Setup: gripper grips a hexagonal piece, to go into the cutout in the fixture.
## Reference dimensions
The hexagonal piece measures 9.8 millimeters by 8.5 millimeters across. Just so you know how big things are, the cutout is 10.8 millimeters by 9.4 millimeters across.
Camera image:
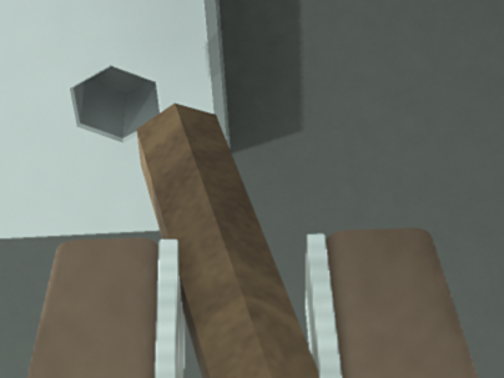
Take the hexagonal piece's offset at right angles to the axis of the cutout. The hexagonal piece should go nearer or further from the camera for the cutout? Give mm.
Further, 3.5 mm.

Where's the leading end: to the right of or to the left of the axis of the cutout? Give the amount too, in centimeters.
right, 0.68 cm

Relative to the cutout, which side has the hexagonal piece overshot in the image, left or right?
Right

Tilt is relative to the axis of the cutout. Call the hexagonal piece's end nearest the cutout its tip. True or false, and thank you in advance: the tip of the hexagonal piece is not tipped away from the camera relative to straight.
False

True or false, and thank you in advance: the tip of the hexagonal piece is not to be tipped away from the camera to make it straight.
True

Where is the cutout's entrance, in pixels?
(117, 105)

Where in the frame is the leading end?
(178, 140)

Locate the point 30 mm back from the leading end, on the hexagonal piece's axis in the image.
(249, 350)

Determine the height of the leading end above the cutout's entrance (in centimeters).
0.95 cm

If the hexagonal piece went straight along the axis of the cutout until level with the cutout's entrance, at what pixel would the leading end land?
(178, 83)
